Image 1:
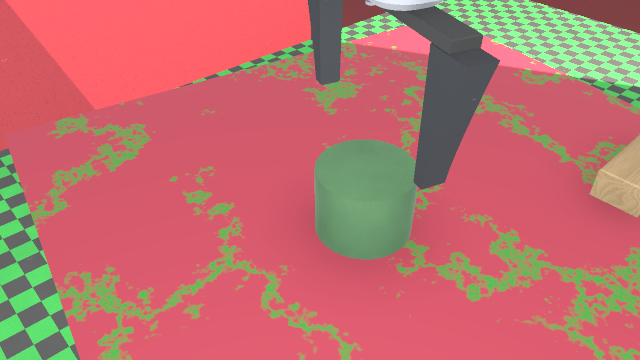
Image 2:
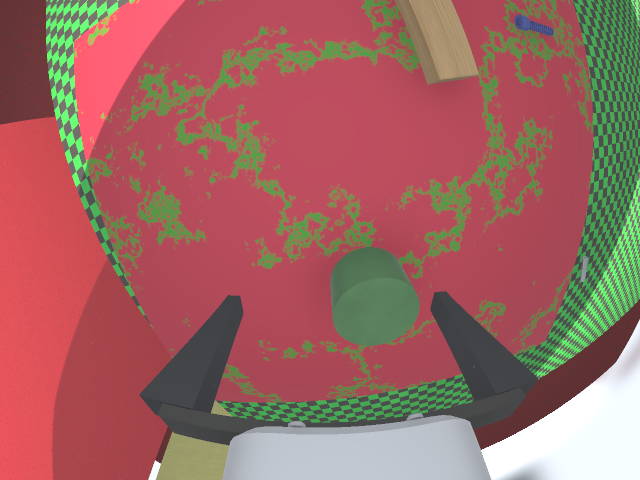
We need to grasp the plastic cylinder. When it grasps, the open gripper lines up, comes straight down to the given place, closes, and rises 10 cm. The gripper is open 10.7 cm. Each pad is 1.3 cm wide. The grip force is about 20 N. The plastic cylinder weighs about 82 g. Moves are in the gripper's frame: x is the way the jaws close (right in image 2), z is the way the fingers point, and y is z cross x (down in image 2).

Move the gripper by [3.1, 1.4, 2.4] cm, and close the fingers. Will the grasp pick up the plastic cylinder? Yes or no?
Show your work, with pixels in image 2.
Open fingertips: [301, 299] and [455, 292]
Their height above the table: 2.4 cm
Way in: clear.
The fingers overlap it by 1.6 cm from their tips.
Width at the pads: 5.3 cm
Once gripped, the pads press on it head-on.
Weight: about 82 g
Center of mass: [371, 296], 0.2 cm horizontally from the middle of where it's gripped
The pads can hold that.
Answer: Yes

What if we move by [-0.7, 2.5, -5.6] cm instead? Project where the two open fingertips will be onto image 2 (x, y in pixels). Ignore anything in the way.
[212, 414] and [441, 410]

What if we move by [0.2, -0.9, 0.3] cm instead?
[243, 287] and [436, 283]

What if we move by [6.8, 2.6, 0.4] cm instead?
[360, 332] and [502, 316]

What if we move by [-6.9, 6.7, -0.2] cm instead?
[174, 367] and [312, 380]

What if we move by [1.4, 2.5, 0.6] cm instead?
[272, 330] and [438, 324]

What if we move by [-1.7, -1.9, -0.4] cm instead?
[204, 277] and [412, 276]

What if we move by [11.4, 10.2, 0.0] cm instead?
[408, 396] and [509, 373]
